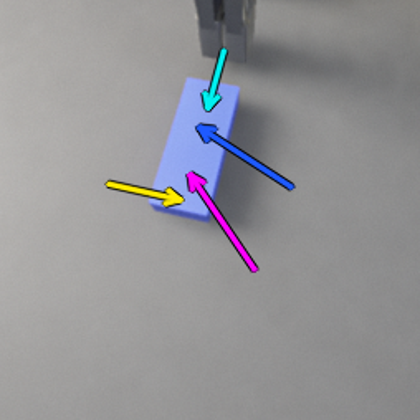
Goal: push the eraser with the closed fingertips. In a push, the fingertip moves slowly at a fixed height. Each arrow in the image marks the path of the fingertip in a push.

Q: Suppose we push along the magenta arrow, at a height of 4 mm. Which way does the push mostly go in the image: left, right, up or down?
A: up

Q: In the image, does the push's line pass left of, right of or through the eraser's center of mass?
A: Left of it

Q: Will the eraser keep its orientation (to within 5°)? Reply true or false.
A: false
